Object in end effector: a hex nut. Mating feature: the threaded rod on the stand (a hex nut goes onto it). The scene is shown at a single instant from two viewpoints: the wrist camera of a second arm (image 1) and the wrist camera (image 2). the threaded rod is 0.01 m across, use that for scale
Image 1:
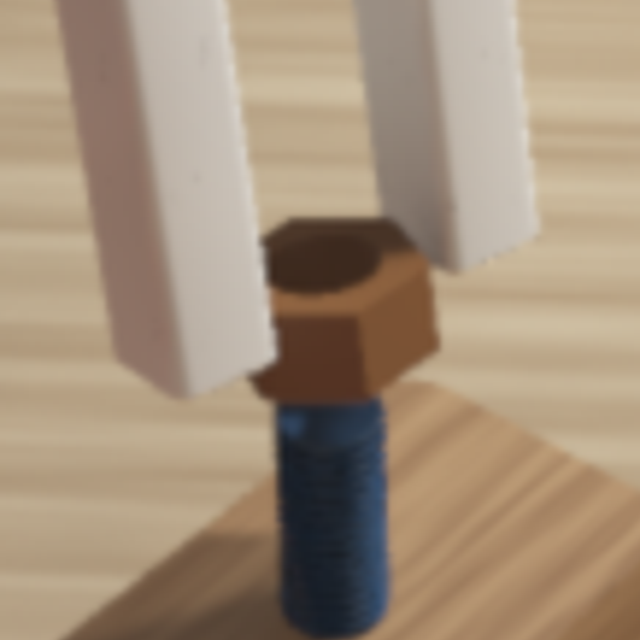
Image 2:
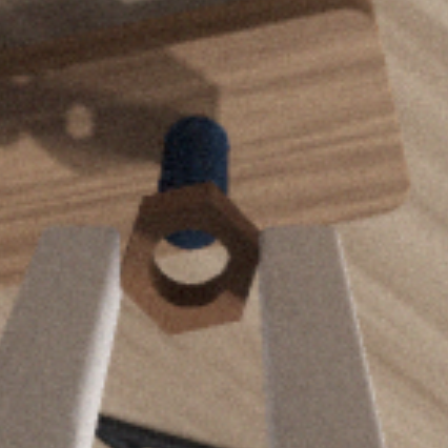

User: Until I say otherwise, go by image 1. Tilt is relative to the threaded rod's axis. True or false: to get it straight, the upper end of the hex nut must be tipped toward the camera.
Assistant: True
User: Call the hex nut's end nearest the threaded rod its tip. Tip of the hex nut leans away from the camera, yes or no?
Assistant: No
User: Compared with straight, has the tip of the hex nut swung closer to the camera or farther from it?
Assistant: closer
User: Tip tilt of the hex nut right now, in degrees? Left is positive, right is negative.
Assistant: -5°
